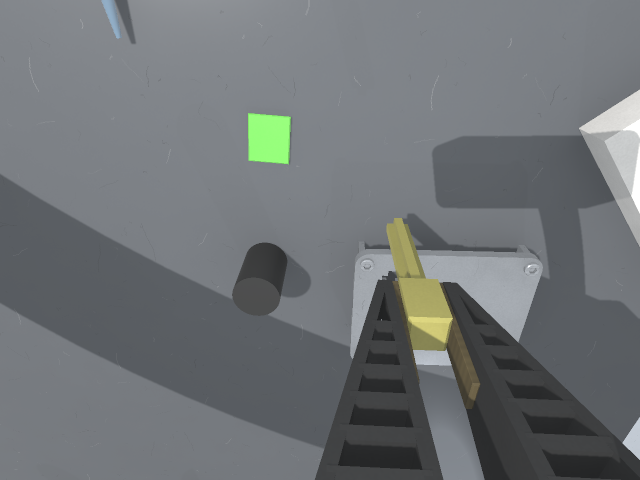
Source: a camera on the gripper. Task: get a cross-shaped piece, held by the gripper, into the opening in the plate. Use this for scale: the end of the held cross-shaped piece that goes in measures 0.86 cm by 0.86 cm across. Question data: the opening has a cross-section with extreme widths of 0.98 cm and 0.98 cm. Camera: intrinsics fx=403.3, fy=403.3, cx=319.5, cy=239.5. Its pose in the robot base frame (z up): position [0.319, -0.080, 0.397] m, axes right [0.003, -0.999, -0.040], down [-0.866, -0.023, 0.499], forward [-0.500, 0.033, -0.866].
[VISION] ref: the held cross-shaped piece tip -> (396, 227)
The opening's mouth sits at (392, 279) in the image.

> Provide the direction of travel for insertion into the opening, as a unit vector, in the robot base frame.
[0.00, 0.00, -1.00]
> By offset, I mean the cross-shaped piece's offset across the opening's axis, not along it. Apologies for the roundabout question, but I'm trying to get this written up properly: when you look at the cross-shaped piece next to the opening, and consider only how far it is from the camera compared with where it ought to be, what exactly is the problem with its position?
It's too close to the camera
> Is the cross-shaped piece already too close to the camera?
Yes
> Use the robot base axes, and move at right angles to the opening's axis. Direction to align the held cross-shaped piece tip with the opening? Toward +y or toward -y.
-y
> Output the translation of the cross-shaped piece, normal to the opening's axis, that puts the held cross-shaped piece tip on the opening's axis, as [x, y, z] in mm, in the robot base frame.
[-31.8, -1.7, 0.0]
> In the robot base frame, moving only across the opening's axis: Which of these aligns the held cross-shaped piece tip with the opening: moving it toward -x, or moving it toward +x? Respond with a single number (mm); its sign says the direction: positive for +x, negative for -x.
-31.8
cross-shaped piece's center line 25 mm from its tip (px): (405, 257)
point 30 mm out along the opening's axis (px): (400, 322)
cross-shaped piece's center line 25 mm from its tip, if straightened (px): (405, 258)
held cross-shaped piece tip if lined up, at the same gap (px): (393, 287)
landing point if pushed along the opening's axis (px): (394, 220)
